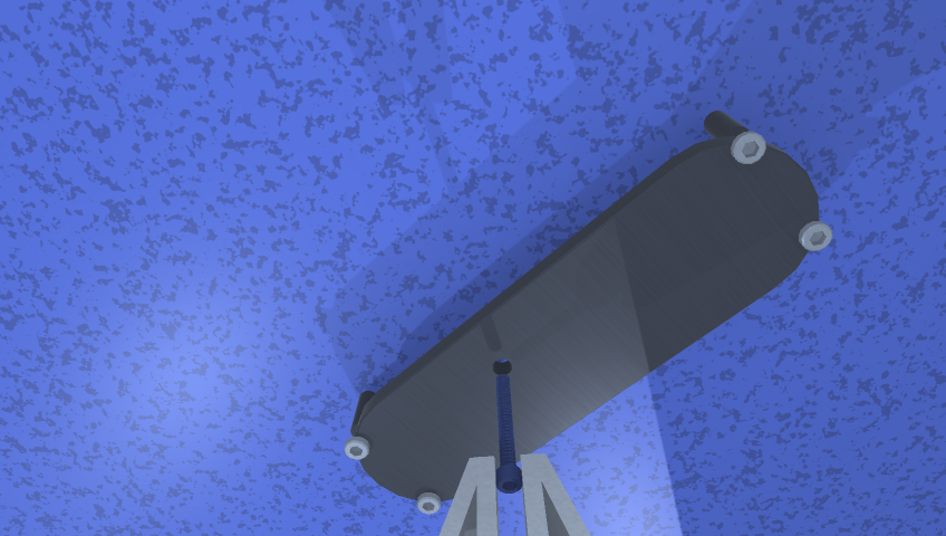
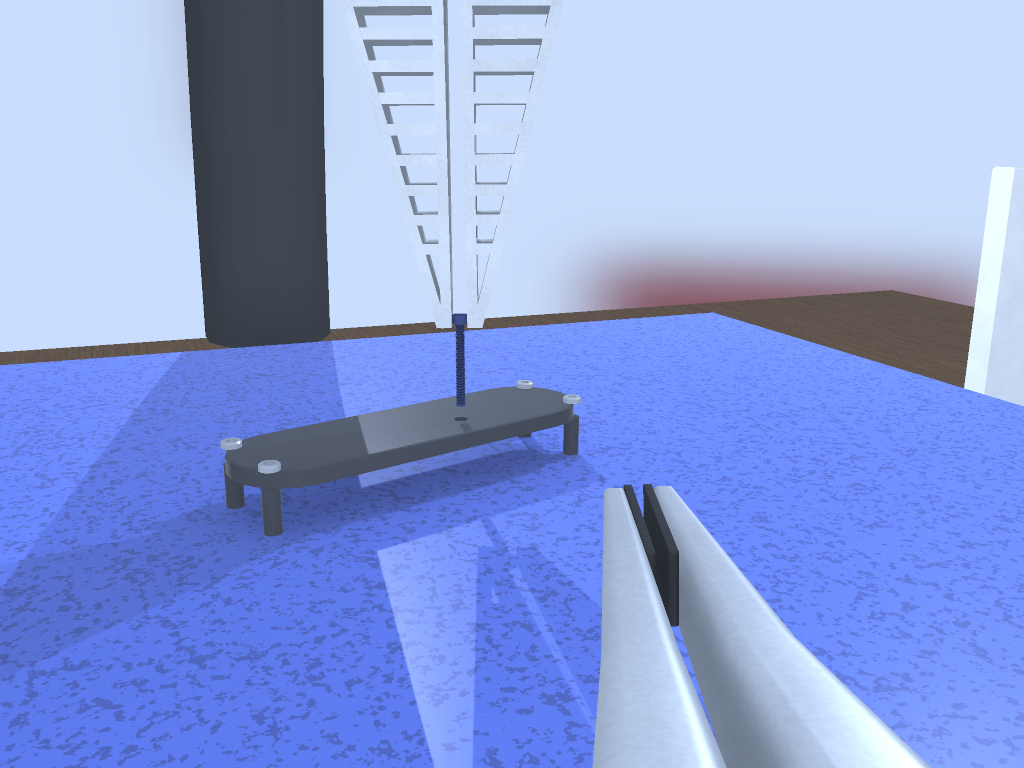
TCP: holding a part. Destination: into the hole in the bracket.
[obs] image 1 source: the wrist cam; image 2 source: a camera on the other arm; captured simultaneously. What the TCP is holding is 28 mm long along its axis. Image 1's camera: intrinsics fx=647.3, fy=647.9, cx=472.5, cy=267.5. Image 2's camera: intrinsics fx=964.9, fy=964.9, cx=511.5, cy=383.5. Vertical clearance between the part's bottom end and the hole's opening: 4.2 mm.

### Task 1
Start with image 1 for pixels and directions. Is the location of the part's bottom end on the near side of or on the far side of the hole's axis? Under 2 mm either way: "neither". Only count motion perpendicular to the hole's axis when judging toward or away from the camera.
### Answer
neither
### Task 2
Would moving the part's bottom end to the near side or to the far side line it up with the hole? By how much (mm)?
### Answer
0 mm
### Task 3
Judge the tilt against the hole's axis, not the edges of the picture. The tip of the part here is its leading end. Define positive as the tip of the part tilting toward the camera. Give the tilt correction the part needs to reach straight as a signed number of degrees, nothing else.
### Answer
-5
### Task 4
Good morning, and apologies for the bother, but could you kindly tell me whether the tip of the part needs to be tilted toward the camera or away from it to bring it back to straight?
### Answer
Away
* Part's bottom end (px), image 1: (502, 378)
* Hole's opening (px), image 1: (502, 367)
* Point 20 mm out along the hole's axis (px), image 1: (505, 429)
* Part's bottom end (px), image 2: (460, 405)
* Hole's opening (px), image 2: (461, 419)
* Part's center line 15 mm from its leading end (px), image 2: (460, 356)
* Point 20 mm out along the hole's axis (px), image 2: (460, 354)
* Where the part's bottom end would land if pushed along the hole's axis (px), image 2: (461, 419)
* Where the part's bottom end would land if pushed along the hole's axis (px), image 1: (502, 367)
